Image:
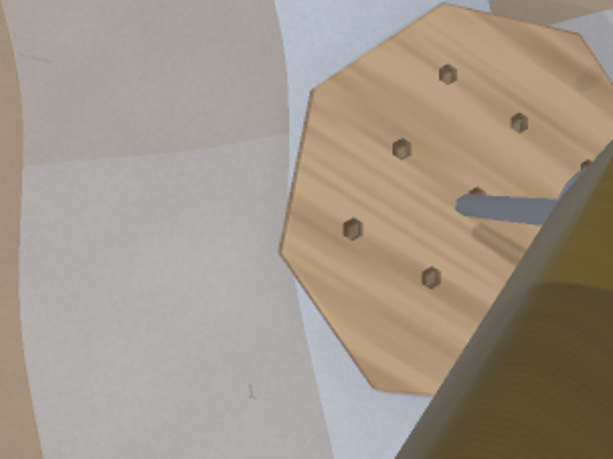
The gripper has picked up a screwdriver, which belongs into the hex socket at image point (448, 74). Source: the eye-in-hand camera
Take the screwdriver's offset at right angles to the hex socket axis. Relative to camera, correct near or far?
Far
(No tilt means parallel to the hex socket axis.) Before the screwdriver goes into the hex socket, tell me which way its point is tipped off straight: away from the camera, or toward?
Away
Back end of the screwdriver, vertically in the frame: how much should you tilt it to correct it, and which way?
2°, up
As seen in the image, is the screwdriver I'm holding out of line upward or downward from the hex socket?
downward
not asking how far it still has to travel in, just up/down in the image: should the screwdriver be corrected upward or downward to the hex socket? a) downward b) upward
b
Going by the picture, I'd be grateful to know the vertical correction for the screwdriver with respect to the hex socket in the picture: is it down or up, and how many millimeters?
Up, 21.4 mm
